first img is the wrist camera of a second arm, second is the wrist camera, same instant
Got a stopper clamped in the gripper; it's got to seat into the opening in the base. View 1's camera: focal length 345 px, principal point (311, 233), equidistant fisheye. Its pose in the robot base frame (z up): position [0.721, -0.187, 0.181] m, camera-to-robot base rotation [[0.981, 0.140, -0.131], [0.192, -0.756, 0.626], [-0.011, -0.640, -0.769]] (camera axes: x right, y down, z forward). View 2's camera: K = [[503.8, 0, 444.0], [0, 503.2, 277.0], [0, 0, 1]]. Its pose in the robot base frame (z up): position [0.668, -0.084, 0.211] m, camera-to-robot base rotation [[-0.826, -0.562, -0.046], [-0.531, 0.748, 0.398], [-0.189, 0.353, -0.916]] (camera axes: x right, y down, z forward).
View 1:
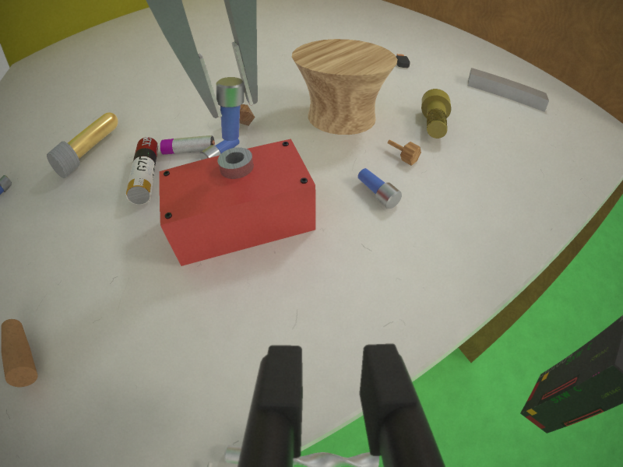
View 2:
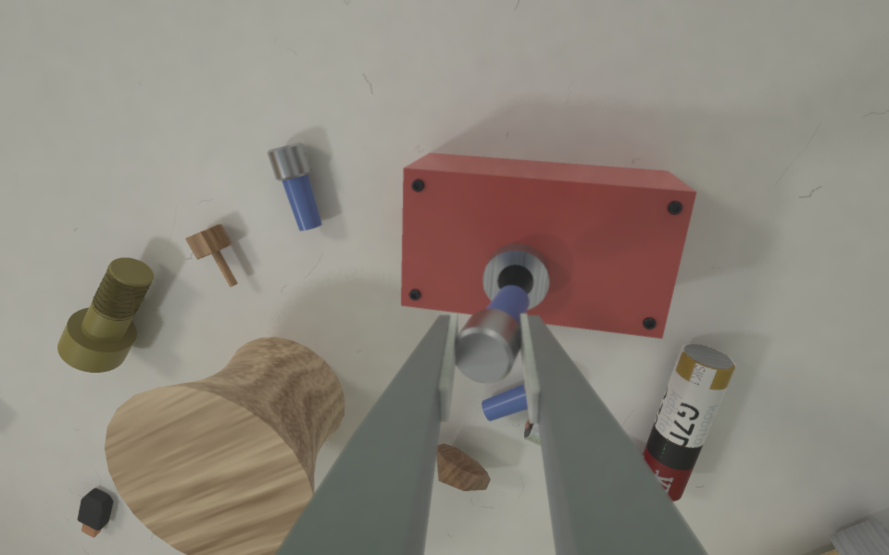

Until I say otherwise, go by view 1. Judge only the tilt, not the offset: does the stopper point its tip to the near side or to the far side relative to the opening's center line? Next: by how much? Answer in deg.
2 degrees to the near side
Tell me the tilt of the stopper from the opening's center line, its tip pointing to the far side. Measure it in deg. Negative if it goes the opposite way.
-2
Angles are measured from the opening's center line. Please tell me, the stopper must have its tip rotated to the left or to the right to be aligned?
To the right.
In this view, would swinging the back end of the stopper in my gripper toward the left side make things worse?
No
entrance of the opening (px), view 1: (234, 157)
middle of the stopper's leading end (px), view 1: (230, 136)
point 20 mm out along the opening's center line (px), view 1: (229, 131)
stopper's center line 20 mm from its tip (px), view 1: (230, 107)
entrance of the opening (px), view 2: (515, 281)
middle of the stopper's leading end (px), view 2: (512, 300)
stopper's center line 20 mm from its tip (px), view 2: (496, 329)
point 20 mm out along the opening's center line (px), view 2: (511, 305)
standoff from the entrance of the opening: 16.4 mm
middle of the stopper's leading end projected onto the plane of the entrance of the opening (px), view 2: (515, 281)
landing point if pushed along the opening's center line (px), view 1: (234, 157)
